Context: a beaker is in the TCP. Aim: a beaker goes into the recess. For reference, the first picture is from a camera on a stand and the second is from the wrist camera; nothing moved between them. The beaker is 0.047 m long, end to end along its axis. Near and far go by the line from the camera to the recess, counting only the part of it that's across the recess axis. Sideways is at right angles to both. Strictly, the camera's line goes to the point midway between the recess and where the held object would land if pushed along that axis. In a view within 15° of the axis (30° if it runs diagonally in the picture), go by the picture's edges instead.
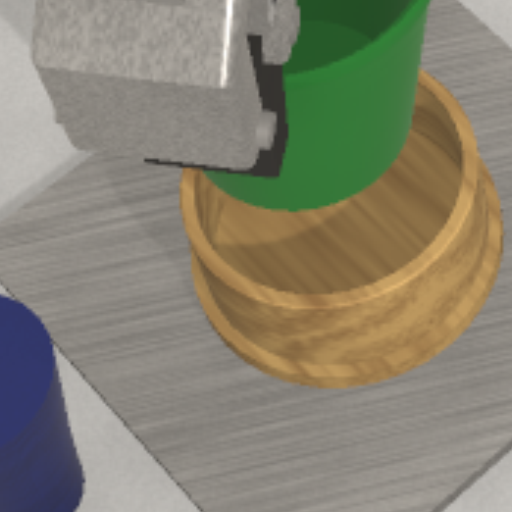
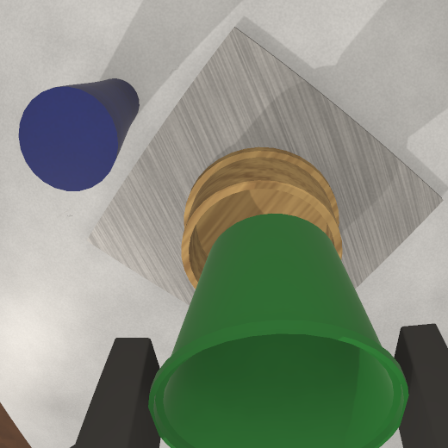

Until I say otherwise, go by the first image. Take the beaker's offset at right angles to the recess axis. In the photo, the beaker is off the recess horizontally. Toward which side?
The left side
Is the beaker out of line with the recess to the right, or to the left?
left
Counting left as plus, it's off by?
1.7 mm
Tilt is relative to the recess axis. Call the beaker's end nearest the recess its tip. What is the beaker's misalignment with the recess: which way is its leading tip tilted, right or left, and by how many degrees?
Left, 4 degrees
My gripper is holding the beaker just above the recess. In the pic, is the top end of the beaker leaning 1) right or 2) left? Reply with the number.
1
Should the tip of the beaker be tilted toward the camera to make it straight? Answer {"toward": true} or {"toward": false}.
{"toward": true}
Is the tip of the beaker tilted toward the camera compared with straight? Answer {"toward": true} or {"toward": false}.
{"toward": false}
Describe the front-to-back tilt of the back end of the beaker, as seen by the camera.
Leaning toward the camera
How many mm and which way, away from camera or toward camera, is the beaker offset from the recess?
4.1 mm away from the camera.
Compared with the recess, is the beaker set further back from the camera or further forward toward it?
Further back
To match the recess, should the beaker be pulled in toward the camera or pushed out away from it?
Pulled in
